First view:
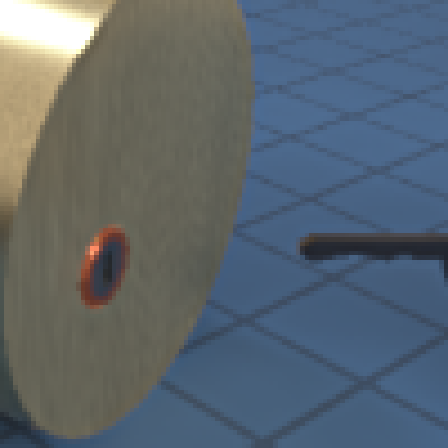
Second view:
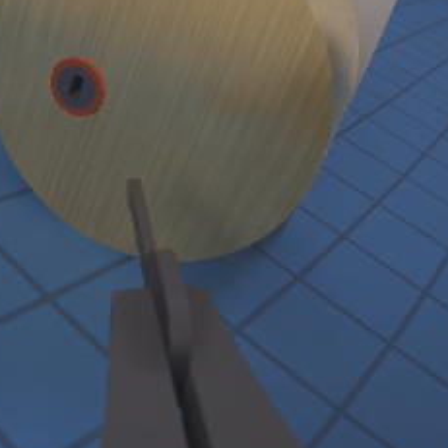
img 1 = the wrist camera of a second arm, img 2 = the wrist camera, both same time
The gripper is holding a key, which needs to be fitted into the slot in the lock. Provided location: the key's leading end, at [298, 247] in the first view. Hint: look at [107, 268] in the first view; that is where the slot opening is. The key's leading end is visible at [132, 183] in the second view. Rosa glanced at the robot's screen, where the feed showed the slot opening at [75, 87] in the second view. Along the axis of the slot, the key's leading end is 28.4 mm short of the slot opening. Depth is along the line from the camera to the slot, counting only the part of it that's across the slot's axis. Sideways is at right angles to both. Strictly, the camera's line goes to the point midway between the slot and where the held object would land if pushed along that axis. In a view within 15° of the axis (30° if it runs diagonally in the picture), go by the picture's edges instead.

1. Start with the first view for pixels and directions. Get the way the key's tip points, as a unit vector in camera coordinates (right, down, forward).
[-1.00, -0.01, -0.04]

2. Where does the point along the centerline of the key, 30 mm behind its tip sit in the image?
[435, 248]

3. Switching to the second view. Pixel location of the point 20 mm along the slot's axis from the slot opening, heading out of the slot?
[36, 109]

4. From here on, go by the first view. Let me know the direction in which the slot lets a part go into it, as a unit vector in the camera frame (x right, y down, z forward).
[-0.84, -0.26, 0.47]

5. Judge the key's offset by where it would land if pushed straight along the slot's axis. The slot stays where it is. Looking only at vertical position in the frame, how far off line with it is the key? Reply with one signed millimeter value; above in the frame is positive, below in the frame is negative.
+16 mm

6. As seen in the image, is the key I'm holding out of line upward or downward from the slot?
upward

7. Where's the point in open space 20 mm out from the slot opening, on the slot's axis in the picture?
[193, 297]

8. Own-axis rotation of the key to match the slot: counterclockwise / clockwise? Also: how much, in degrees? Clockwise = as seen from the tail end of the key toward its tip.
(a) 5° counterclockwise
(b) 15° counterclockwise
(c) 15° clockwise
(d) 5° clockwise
c

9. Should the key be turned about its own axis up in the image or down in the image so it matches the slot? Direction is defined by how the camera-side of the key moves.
up

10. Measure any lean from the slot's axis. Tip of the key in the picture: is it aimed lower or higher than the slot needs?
lower

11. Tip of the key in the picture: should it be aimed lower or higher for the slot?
higher

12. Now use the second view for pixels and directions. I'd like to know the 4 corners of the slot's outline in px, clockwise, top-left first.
[74, 73], [84, 78], [76, 101], [67, 96]

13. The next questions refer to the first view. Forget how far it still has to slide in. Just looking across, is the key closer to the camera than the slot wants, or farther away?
farther away

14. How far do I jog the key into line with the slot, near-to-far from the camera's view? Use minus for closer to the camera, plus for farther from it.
-28 mm

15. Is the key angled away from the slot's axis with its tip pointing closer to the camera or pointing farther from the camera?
closer

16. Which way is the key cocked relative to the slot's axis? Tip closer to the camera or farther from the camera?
closer

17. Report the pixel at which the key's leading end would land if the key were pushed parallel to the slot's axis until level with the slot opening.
[183, 213]

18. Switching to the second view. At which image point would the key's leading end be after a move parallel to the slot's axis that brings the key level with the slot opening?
[178, 139]

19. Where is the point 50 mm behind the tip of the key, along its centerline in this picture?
[166, 347]

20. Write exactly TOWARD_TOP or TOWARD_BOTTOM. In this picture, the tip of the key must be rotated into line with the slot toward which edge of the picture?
TOWARD_BOTTOM

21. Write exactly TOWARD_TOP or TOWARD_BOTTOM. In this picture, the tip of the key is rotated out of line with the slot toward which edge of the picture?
TOWARD_TOP
